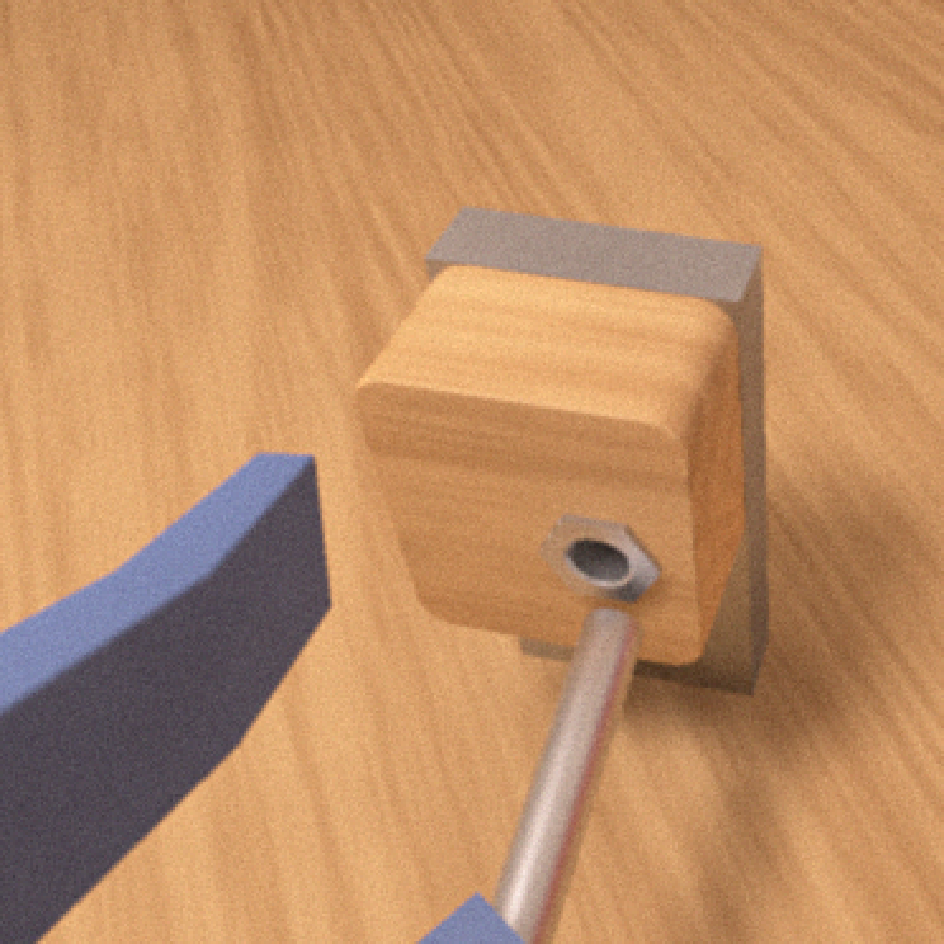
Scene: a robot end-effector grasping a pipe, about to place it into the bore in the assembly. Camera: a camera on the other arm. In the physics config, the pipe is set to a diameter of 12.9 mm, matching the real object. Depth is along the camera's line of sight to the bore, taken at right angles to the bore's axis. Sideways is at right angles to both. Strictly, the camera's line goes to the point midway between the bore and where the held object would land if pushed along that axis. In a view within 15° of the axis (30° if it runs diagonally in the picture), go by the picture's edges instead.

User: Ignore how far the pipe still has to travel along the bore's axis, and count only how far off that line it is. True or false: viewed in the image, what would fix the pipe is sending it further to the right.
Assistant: False

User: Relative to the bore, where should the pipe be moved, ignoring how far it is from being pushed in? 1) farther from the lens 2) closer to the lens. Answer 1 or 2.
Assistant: 2

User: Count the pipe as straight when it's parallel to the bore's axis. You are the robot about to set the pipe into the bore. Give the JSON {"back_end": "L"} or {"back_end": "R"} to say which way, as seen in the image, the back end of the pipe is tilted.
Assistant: {"back_end": "R"}

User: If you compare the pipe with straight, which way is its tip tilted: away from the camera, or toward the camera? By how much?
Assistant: Toward the camera, 3 degrees

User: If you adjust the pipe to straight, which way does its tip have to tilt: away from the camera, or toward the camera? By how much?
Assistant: Away from the camera, 3 degrees

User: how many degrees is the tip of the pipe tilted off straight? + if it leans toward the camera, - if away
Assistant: +3°
